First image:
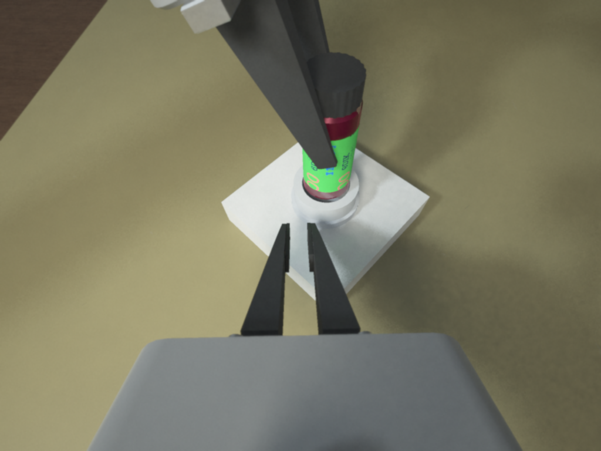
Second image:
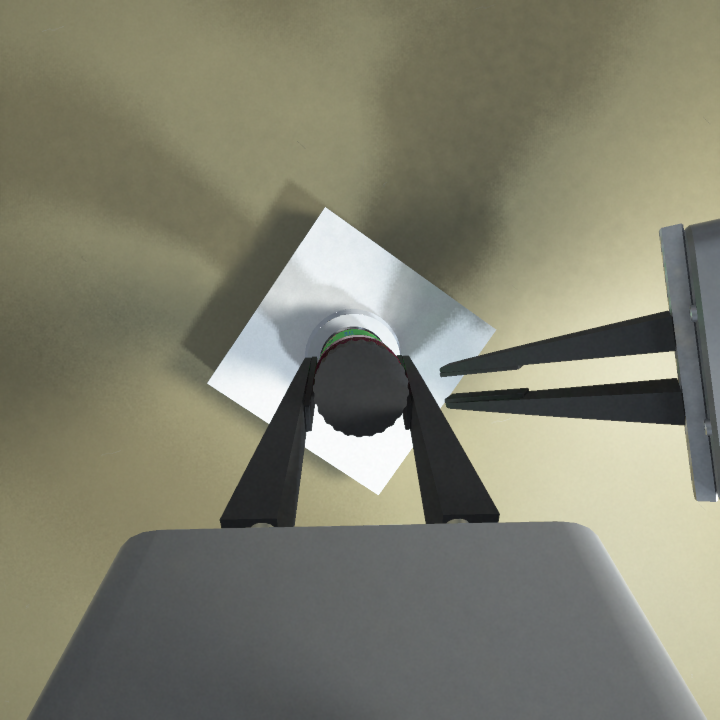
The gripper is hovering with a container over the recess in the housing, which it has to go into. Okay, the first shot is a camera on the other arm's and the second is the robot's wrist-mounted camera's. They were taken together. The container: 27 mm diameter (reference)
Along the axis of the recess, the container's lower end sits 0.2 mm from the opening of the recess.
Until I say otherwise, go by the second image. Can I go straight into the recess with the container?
Yes. It's lined up and straight, so push it straight in.

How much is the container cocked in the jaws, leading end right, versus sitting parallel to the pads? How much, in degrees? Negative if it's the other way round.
-2

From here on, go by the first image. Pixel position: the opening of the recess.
[325, 182]

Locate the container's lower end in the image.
[326, 182]

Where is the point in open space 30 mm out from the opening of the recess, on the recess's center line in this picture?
[328, 147]

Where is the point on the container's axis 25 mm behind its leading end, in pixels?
[328, 153]

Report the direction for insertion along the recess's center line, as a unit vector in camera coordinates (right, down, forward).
[0.03, 0.49, 0.87]

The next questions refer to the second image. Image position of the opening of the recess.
[354, 360]

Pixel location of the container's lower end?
[353, 360]

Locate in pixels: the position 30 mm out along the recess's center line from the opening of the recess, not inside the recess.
[356, 370]

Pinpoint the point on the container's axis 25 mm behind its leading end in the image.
[355, 368]

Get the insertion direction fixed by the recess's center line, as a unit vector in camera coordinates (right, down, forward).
[-0.04, -0.11, 0.99]

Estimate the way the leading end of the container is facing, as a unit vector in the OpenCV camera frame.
[-0.04, -0.11, 0.99]

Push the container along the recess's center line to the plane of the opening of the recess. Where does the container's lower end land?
[353, 360]

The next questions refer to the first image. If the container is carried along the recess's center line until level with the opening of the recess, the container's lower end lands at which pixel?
[326, 182]

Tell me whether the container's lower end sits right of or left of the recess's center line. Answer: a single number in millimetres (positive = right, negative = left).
0.1
